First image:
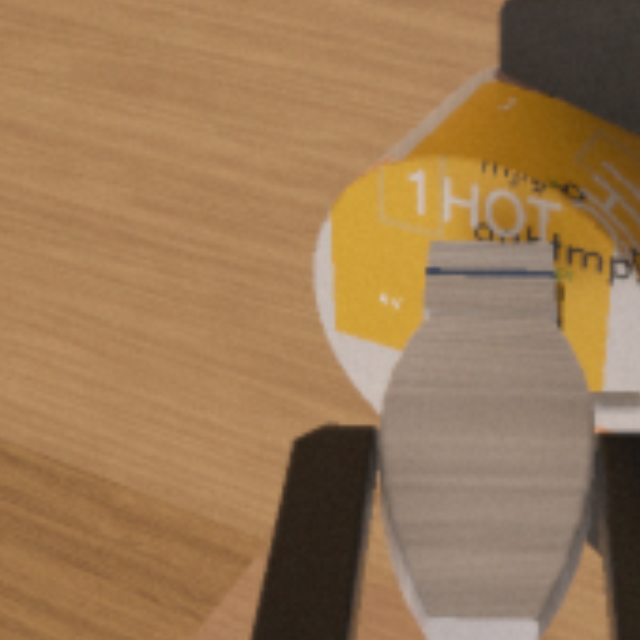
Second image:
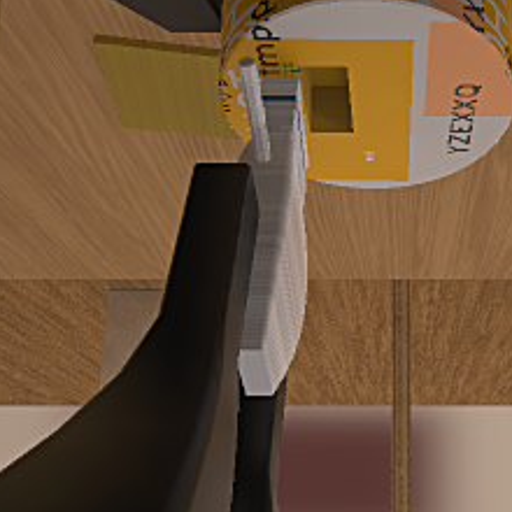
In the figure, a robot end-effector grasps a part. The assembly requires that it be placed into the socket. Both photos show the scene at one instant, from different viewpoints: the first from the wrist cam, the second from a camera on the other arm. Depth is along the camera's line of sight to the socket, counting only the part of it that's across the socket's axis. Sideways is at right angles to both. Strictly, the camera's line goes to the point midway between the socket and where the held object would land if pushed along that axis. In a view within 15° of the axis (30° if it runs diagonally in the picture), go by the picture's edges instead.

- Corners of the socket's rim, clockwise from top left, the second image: (297, 66), (347, 66), (353, 132), (310, 132)
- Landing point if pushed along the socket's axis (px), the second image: (287, 101)
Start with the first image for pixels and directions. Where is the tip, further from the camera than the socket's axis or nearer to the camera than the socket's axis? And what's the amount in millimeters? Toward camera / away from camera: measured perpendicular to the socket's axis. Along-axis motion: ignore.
Nearer, 4 mm
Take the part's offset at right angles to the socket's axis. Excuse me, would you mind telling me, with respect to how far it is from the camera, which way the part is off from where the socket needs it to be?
Too near the camera
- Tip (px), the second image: (287, 118)
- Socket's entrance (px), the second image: (327, 101)
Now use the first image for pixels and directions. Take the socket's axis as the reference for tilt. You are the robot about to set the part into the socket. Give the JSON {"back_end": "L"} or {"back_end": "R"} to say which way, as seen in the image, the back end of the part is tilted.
{"back_end": "R"}
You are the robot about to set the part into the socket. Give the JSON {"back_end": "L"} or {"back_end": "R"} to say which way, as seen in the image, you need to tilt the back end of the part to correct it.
{"back_end": "L"}
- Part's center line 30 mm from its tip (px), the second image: (262, 314)
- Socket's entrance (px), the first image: (500, 292)
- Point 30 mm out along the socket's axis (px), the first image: (314, 532)
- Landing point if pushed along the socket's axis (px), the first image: (501, 247)
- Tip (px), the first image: (490, 260)
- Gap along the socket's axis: 2 mm
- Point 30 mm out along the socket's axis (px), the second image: (322, 358)
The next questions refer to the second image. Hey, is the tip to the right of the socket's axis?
No
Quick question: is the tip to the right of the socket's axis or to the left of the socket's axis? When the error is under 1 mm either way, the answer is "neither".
Left
